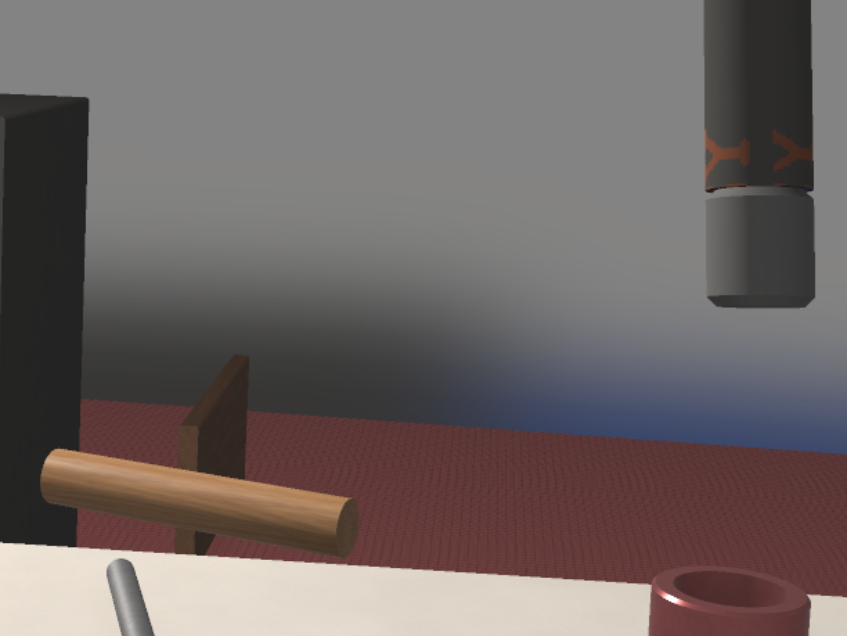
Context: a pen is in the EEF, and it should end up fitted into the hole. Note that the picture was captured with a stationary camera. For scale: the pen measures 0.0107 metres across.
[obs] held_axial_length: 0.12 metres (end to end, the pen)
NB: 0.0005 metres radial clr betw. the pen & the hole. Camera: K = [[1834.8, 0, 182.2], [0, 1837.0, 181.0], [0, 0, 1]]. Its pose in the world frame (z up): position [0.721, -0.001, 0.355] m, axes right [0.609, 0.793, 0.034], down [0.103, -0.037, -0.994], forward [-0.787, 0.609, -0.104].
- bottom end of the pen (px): [760, 306]
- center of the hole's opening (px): [730, 588]
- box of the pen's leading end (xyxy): [716, 305, 805, 308]
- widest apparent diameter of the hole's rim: 117 px
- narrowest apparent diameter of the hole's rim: 33 px
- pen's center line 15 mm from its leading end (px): [758, 161]
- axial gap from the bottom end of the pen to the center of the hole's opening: 30.0 mm
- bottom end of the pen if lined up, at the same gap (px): [749, 304]
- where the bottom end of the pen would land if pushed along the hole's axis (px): [741, 592]
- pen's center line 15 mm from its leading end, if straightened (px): [770, 160]

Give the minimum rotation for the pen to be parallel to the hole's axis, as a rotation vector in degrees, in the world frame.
[6, 10, 0]

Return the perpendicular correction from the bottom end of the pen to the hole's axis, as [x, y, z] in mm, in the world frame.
[-1.3, 0.0, 0.0]

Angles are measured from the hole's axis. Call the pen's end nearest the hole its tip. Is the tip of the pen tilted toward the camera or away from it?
toward

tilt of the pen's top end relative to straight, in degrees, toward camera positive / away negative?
-10.8°

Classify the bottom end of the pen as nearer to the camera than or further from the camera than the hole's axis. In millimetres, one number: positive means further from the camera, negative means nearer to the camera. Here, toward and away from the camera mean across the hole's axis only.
-0.8

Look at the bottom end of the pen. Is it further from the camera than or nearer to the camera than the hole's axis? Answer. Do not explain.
nearer

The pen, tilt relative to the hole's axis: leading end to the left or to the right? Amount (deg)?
right, 4.3 deg

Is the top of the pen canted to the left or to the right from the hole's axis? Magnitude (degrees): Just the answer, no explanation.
left, 4.3 deg
